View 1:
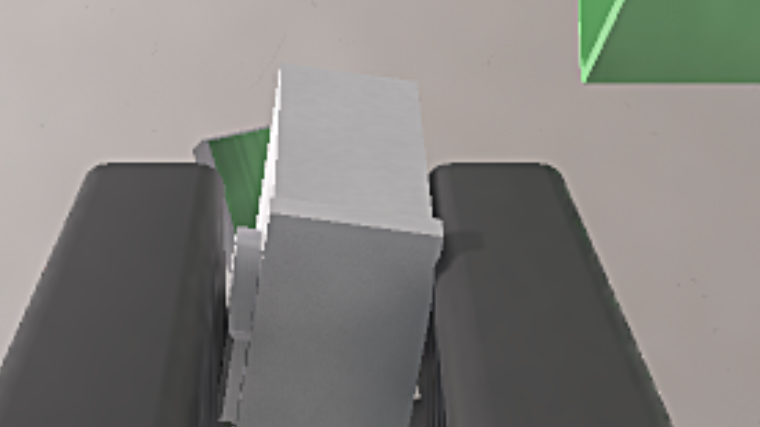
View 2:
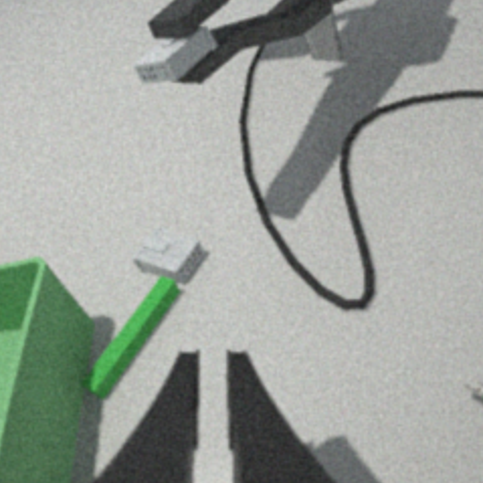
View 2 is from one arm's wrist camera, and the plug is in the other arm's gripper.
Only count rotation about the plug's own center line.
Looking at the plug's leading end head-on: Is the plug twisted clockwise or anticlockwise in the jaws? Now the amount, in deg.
anticlockwise, 9 degrees
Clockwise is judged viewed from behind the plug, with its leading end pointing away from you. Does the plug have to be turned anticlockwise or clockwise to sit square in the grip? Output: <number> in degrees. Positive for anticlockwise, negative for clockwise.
+9
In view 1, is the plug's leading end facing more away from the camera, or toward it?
away
